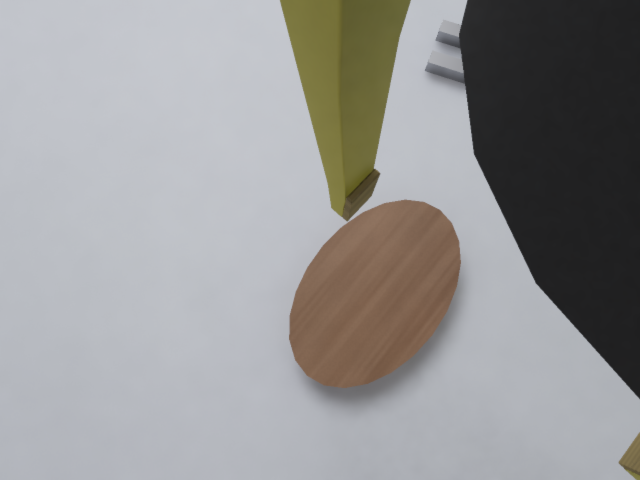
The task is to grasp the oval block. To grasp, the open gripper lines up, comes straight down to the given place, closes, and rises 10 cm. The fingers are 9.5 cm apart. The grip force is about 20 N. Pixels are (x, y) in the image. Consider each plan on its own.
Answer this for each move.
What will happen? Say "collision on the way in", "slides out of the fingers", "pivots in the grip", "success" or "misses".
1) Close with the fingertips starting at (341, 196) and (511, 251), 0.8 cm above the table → slides out of the fingers
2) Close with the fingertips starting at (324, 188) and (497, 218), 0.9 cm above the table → slides out of the fingers
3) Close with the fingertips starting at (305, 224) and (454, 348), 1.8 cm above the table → misses
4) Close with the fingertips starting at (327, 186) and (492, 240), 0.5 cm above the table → slides out of the fingers
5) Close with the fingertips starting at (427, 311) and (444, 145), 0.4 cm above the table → collision on the way in
